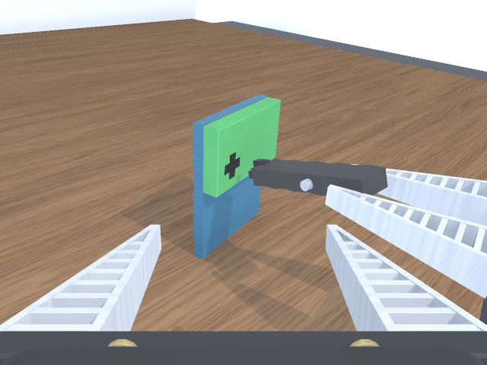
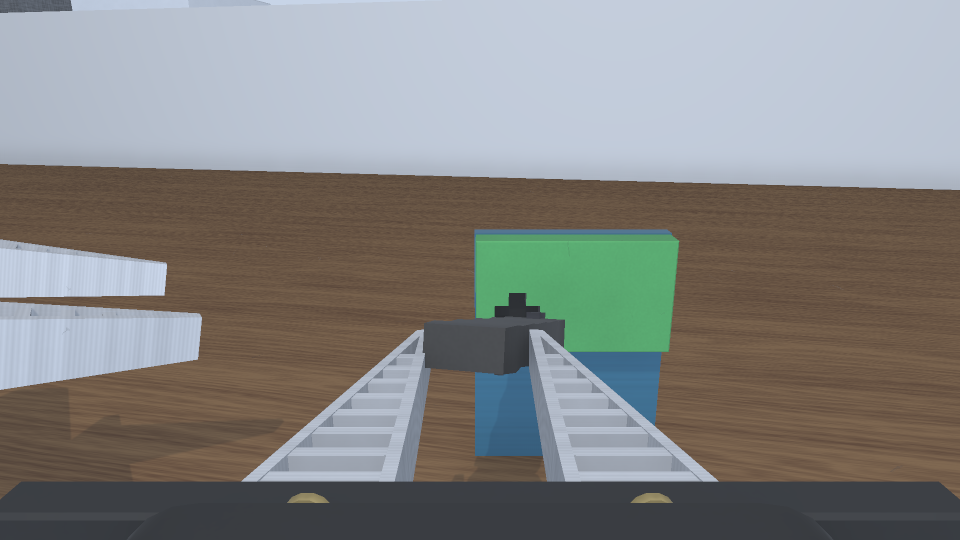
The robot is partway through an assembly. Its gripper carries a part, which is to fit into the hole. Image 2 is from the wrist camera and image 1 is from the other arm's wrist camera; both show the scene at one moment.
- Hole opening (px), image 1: (232, 165)
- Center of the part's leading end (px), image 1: (257, 171)
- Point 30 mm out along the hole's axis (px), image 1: (285, 183)
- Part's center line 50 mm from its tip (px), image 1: (336, 179)
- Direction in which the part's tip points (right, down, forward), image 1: [-0.62, -0.09, 0.78]
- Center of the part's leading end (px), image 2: (538, 333)
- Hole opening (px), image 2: (517, 314)
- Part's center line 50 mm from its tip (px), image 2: (490, 342)
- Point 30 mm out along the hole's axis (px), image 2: (524, 355)
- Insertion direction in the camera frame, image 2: [0.00, -0.28, 0.96]
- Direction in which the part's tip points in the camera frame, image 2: [0.29, 0.06, 0.96]
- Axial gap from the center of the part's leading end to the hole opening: 11.4 mm
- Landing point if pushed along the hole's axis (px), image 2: (535, 318)
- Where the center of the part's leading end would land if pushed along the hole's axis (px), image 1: (238, 164)
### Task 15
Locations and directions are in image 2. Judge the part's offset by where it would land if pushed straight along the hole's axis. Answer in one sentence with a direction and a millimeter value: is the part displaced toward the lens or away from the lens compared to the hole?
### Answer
It is displaced 2.6 mm away from the lens.
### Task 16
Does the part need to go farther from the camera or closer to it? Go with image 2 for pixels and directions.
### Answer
Closer to the camera, by 2.6 mm.
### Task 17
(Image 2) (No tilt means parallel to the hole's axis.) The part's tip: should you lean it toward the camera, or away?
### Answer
toward
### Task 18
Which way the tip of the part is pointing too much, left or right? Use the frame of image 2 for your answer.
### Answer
It points too much to the right.
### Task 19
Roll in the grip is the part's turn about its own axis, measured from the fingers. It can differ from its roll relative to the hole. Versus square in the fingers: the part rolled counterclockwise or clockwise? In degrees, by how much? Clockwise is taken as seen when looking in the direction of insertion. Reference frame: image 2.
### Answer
Clockwise, 3°
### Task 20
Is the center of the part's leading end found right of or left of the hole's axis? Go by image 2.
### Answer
Right
